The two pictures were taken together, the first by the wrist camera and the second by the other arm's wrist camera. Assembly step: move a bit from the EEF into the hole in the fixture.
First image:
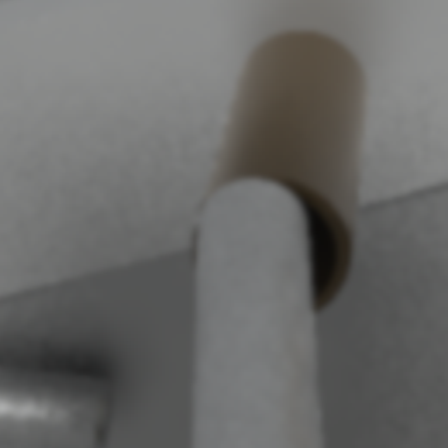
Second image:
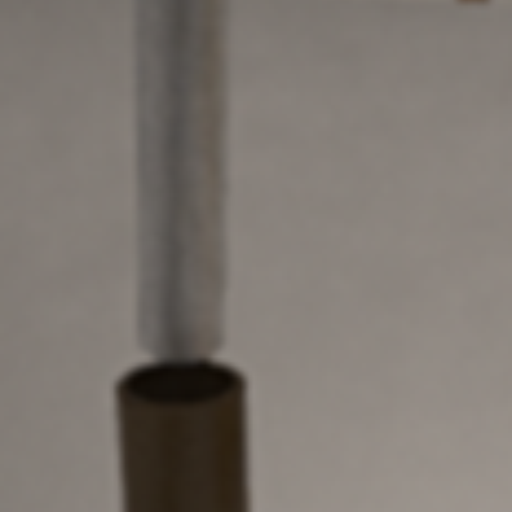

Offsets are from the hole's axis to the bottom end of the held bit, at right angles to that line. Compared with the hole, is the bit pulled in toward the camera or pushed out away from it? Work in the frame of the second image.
Pushed out

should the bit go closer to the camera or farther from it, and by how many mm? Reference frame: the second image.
closer to the camera, 5 mm

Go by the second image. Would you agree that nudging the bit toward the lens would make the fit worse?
No

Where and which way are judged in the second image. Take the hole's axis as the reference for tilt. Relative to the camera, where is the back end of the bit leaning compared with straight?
Toward the camera

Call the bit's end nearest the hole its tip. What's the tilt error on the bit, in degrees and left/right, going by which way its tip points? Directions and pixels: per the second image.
2.5° left
